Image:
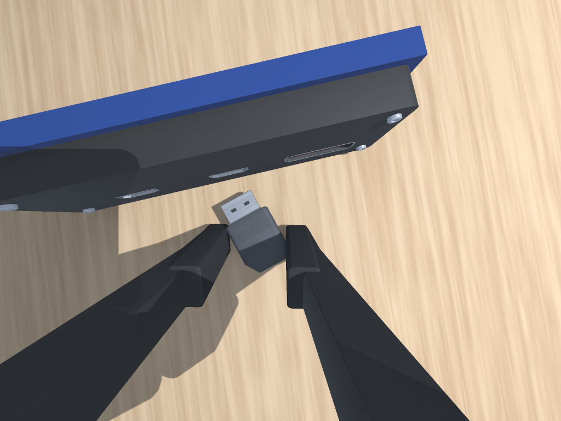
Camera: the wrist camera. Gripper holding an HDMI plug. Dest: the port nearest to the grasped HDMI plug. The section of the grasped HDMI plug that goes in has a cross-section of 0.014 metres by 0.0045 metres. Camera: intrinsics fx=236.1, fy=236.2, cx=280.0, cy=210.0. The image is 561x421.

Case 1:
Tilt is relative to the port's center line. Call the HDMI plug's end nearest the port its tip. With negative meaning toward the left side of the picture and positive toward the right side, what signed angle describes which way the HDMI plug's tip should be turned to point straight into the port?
+16°
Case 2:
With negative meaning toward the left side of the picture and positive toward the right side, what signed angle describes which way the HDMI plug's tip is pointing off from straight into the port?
-16°
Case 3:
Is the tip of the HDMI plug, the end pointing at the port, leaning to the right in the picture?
No
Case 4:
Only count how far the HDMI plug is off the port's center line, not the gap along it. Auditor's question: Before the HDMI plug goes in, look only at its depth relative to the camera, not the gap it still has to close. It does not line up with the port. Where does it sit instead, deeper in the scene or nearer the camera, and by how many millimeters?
Deeper in the scene, 8.4 mm
